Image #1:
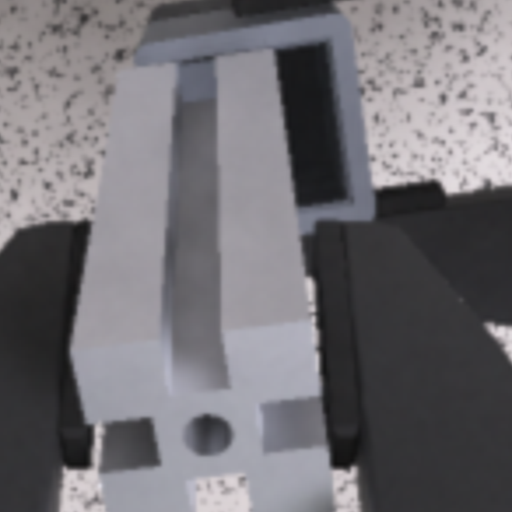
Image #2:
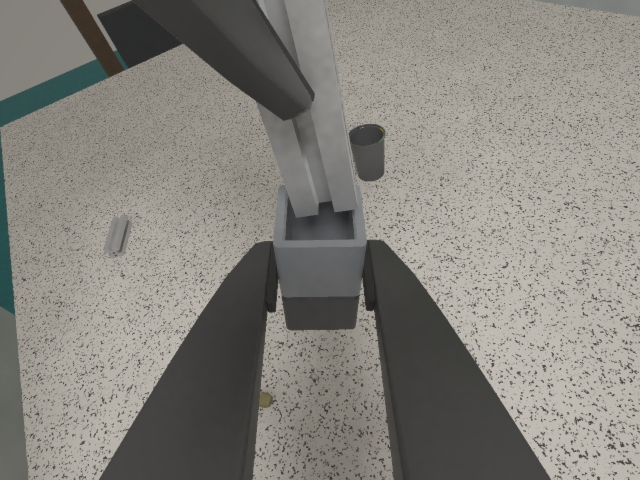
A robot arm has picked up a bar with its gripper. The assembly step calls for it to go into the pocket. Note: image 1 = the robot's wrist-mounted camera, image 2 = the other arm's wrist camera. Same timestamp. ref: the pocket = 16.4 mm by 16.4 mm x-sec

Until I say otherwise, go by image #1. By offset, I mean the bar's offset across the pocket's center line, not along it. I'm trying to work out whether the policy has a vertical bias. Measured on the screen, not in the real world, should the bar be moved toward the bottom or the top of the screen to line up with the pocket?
Bottom

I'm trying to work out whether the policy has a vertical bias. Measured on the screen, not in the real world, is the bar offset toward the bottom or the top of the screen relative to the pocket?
Top

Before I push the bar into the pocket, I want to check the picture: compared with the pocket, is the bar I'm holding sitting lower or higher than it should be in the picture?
higher

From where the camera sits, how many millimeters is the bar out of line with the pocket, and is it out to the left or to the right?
5 mm, to the left

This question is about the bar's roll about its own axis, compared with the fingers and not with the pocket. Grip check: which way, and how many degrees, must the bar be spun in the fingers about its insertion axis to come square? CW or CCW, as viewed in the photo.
CW 8°

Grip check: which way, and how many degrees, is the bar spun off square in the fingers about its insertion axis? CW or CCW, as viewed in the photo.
CCW 8°

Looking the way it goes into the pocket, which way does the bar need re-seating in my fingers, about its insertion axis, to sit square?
Clockwise

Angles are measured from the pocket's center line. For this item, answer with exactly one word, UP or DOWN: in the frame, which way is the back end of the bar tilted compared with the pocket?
DOWN

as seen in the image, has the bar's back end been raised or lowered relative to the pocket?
it's been lowered.

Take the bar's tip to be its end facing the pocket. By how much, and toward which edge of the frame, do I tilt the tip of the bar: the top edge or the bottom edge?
11° toward the bottom edge
